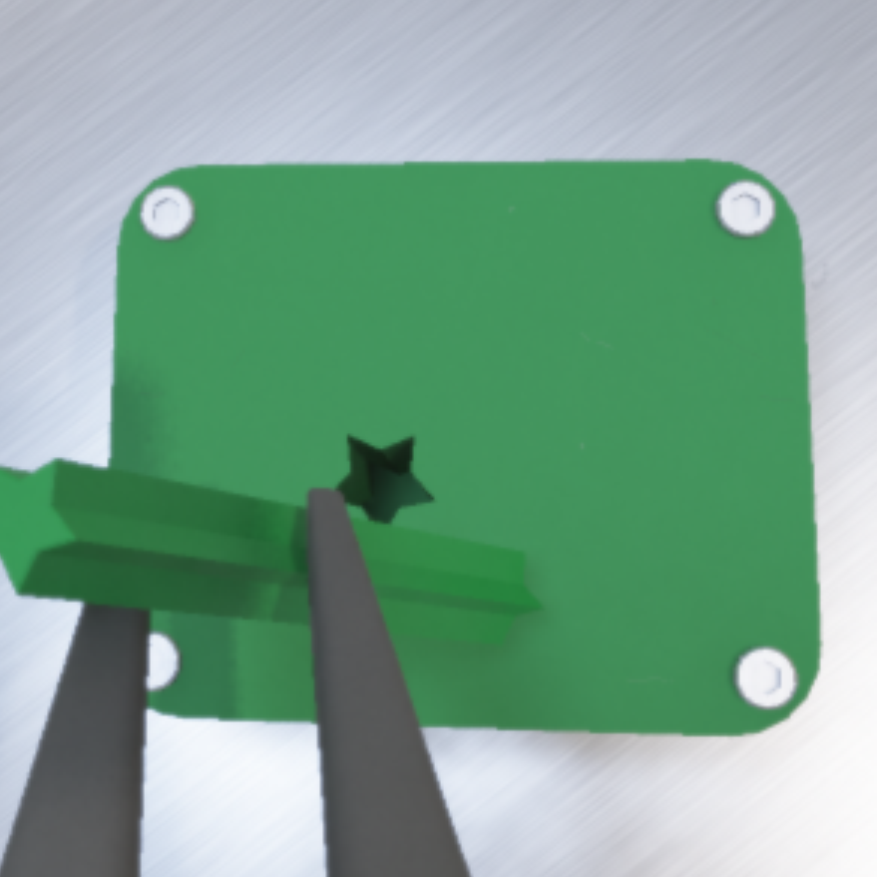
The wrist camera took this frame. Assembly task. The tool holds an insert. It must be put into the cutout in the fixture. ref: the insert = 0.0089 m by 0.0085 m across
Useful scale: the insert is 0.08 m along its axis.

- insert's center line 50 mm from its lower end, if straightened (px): [482, 566]
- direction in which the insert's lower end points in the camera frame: [0.50, 0.26, 0.83]
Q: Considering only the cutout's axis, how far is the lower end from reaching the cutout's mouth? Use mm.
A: Unclear from nearly end-on: about 0 to 10 mm. A side view would help.
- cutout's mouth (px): [380, 481]
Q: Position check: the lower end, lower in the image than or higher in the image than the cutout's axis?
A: lower
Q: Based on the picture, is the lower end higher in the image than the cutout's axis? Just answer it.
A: no
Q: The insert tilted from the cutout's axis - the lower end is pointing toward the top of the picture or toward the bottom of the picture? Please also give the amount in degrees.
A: down, 1°
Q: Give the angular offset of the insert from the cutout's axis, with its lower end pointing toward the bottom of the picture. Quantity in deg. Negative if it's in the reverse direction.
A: 1
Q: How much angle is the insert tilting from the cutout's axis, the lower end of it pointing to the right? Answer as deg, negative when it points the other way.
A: 21
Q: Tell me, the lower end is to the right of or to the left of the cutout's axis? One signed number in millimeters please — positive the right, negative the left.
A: 11.7
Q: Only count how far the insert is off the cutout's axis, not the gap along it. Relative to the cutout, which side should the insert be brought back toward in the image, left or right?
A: Left
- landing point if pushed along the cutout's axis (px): [502, 596]
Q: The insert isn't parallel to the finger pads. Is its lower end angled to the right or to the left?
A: right
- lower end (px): [500, 594]
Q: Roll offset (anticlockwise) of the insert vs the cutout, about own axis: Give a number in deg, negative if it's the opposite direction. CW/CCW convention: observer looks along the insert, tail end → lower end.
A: 2
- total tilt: 21°
